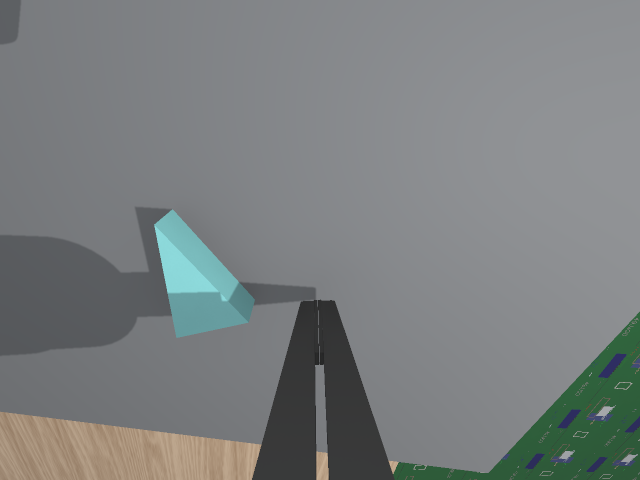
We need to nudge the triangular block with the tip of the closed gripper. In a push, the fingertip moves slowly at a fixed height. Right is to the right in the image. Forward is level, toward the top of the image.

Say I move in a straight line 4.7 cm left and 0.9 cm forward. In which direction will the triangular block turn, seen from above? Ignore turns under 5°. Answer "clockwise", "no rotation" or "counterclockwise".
clockwise
